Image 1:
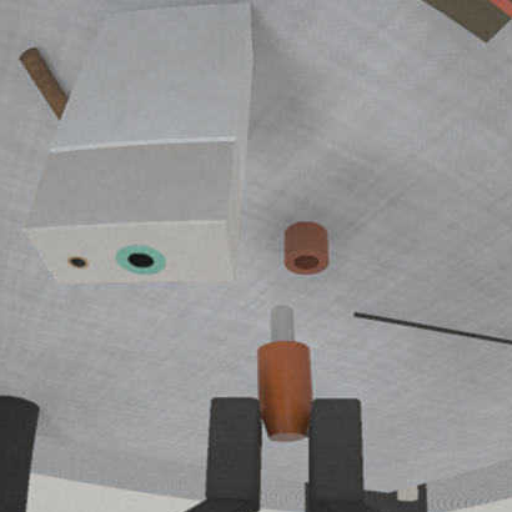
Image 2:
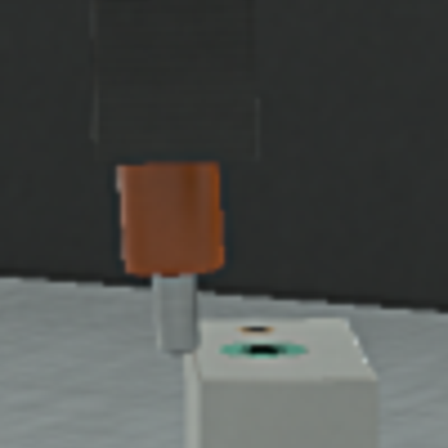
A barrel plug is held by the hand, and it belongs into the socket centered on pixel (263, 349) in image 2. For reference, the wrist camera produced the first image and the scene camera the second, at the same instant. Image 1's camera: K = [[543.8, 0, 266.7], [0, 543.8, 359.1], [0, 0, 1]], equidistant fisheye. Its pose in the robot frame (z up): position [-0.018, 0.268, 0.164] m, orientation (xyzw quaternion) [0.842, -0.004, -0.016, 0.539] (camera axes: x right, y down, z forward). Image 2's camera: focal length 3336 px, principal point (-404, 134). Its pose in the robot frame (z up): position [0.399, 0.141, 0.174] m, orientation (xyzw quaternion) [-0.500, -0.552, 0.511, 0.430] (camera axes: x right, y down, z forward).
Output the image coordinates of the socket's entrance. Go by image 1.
(140, 260)
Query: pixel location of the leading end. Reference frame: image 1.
(281, 308)
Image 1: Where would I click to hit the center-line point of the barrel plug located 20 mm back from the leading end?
(285, 388)
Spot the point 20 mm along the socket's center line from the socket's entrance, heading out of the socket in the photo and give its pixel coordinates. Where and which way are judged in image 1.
(128, 338)
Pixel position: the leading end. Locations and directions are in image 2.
(179, 351)
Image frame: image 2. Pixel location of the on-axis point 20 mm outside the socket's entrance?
(260, 202)
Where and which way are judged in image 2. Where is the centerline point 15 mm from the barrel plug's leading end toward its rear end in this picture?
(172, 234)
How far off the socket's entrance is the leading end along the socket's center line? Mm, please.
5.6 mm
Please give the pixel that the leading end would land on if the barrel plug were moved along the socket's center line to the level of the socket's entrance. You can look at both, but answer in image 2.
(180, 396)
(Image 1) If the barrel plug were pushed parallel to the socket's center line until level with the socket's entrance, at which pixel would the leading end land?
(281, 288)
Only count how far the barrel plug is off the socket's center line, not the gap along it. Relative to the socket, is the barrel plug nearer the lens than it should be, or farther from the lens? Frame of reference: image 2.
Nearer
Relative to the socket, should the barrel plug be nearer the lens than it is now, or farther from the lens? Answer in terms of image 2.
Farther
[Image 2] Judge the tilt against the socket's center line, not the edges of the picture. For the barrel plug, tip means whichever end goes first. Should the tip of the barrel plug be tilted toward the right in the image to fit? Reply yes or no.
no
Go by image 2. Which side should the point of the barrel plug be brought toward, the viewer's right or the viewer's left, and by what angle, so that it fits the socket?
The viewer's left, 2.4°
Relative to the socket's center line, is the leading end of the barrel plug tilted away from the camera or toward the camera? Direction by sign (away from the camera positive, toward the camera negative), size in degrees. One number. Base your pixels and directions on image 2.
2.9
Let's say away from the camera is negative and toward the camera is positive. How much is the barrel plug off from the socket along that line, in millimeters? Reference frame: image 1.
-7.1 mm
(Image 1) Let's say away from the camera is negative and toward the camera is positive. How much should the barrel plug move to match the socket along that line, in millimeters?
+7.1 mm
